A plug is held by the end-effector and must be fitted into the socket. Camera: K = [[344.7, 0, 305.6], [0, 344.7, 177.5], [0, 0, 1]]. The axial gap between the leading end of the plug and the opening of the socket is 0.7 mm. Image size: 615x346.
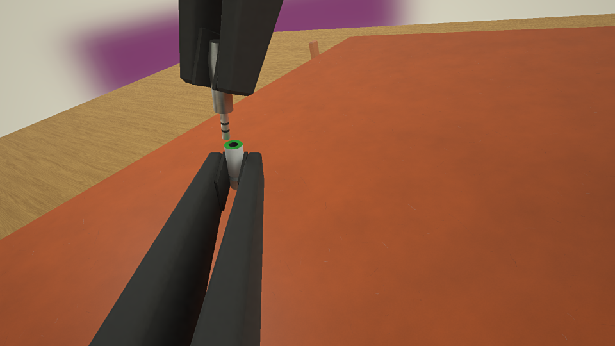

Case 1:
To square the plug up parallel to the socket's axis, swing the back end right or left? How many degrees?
Left, 3°

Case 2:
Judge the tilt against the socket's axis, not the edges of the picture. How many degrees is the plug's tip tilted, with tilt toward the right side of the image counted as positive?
-3°

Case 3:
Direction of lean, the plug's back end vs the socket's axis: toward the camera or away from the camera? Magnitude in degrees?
Toward, 1°

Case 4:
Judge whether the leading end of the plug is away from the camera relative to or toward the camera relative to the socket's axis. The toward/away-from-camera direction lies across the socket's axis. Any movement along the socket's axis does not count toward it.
Away

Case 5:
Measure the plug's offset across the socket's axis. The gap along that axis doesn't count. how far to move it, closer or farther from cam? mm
closer, 4.5 mm

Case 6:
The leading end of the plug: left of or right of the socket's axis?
Left

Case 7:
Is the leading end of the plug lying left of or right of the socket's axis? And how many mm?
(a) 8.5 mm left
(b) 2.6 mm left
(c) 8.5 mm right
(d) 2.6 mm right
b
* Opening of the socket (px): (233, 144)
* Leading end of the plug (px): (226, 139)
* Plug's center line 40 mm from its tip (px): (217, 46)
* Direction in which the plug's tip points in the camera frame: [-0.05, 0.81, 0.59]
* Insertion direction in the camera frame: [0.00, 0.81, 0.58]
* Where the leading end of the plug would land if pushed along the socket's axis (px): (226, 140)
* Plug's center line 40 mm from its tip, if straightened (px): (212, 45)
